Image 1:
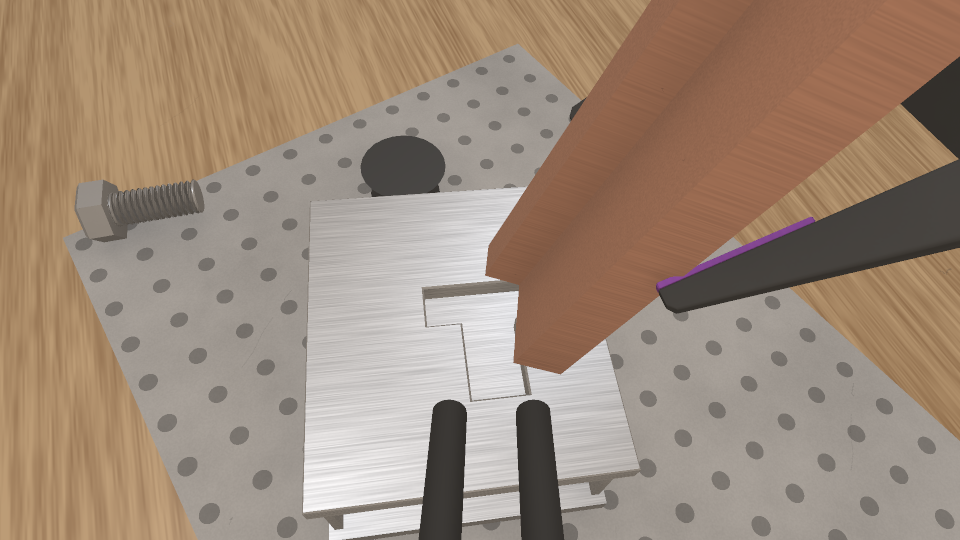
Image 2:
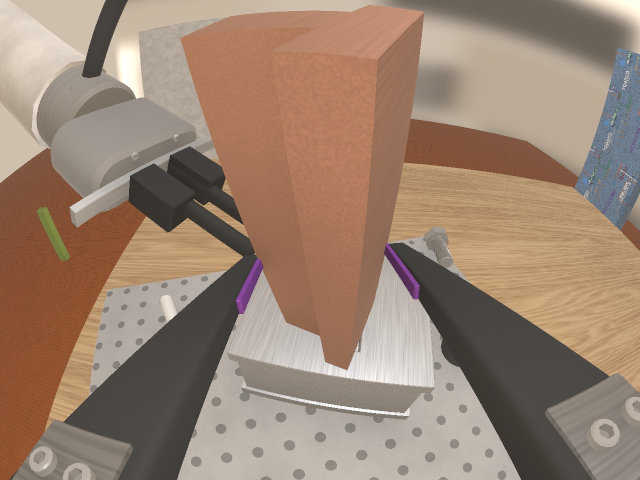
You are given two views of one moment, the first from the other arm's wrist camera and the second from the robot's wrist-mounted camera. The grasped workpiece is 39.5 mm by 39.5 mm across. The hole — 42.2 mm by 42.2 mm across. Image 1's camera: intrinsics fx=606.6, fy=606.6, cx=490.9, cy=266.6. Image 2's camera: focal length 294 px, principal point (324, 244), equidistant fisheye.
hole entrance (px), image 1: (491, 336)
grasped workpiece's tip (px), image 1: (540, 312)
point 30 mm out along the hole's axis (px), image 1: (498, 291)
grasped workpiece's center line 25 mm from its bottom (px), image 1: (575, 274)
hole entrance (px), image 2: (327, 315)
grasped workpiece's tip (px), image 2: (325, 323)
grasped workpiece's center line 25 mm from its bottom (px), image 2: (323, 303)
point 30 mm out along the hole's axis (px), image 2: (331, 280)
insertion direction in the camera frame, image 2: [-0.06, 0.78, 0.63]
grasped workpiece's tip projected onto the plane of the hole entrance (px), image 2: (324, 336)
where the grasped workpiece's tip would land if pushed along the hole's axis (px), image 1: (535, 330)

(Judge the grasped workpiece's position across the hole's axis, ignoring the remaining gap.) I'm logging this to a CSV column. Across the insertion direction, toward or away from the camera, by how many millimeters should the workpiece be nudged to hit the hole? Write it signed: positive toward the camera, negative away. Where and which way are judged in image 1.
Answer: 5.7

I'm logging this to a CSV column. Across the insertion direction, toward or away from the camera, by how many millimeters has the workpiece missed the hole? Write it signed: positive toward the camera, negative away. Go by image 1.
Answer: -5.7

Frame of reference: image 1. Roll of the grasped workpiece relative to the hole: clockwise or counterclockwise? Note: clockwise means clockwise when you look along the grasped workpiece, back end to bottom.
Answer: clockwise

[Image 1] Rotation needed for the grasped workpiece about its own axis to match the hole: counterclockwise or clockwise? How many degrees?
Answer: 13.2 degrees counterclockwise

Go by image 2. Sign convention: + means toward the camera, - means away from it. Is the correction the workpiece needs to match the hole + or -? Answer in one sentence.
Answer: The correction is -.

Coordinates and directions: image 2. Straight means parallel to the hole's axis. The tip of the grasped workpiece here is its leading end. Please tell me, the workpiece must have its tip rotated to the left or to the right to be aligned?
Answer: To the left.

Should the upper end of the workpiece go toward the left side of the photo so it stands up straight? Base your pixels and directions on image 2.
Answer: No

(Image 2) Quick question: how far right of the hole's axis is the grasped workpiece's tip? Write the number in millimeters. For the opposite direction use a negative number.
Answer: -0.3
